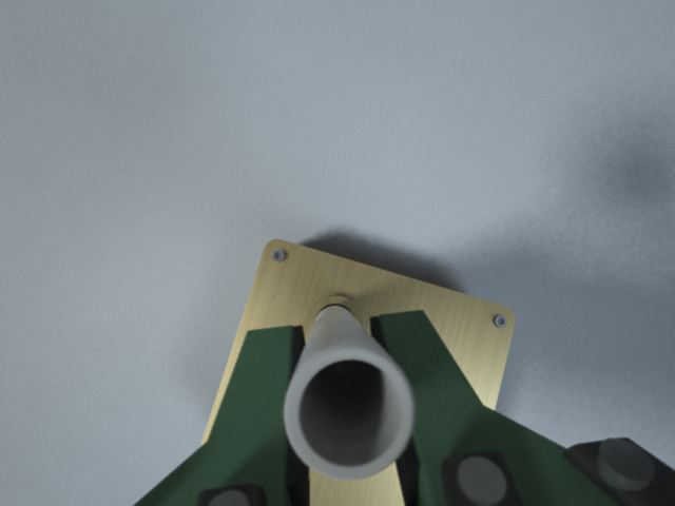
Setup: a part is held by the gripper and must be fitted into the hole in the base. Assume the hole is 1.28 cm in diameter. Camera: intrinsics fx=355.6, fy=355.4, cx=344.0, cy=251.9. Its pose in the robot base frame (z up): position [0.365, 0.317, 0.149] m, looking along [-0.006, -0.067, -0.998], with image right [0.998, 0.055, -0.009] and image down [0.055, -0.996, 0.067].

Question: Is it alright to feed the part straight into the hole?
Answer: Yes. It's lined up and straight, so push it straight in.

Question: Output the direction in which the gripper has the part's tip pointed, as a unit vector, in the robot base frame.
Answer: [-0.05, -0.17, -0.98]

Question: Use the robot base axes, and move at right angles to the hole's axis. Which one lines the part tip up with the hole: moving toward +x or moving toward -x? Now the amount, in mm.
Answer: 0 mm

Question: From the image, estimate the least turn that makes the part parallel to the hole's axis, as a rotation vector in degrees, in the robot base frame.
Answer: [0, 0, 0]
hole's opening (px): (335, 323)
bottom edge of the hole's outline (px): (335, 343)
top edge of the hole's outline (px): (335, 303)
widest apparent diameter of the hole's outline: 40 px
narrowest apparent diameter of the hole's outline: 40 px
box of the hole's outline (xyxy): [315, 303, 354, 343]
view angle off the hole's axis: 6°
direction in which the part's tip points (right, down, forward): [-0.05, 0.10, 0.99]

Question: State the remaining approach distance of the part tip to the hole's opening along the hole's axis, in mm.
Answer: Hard to tell from nearly end-on: about 1 to 14 mm. A look from the side would settle it.
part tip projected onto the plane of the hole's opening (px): (334, 323)
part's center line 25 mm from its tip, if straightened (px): (336, 337)
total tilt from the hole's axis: 0°
